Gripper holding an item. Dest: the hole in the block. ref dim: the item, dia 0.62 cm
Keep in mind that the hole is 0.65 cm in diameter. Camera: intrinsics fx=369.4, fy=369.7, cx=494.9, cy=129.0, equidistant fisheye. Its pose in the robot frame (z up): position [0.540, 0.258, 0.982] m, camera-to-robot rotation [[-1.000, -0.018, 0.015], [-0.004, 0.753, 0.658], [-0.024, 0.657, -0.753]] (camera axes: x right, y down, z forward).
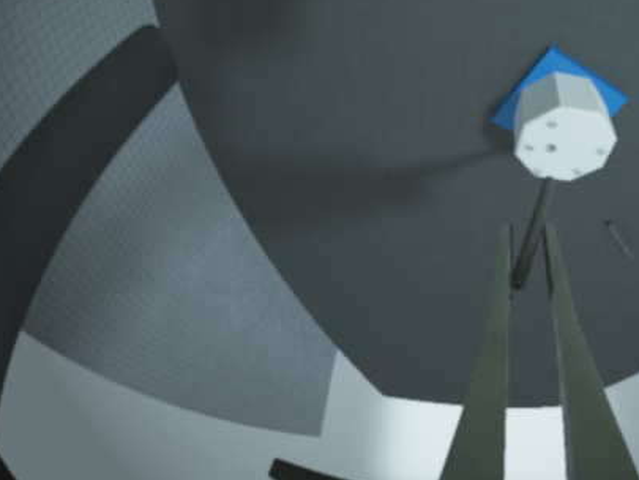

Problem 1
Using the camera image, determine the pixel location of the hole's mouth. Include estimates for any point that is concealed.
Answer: (550, 149)

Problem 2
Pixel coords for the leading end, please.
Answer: (549, 180)

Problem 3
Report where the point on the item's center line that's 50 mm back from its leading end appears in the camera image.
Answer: (527, 252)

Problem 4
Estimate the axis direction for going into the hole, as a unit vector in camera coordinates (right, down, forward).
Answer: [0.02, -0.66, 0.75]

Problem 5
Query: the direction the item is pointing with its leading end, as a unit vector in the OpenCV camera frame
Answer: [0.29, -0.48, 0.83]

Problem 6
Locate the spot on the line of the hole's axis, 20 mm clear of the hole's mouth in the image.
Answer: (553, 178)

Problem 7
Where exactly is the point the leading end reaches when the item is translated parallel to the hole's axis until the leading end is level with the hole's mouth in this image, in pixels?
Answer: (548, 165)

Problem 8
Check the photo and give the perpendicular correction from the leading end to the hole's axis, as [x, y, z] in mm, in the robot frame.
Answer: [0.4, -11.9, 0.0]

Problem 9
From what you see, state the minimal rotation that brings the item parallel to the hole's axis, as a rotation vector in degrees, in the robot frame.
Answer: [-11, -16, 0]

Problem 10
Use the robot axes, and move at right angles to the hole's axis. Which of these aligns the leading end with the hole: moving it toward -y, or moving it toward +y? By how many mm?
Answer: -y, 11.9 mm

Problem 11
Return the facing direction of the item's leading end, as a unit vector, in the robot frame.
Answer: [-0.27, 0.18, -0.95]

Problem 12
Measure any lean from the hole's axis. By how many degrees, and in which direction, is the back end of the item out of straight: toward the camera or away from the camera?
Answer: 14°, toward the camera

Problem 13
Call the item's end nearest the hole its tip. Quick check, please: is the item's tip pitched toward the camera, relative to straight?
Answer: No

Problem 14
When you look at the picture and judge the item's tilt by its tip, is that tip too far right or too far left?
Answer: The tip is too far right.

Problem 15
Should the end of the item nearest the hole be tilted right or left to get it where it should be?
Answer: left

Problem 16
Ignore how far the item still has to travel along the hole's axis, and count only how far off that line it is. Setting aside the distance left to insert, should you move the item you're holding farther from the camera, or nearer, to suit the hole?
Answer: Nearer
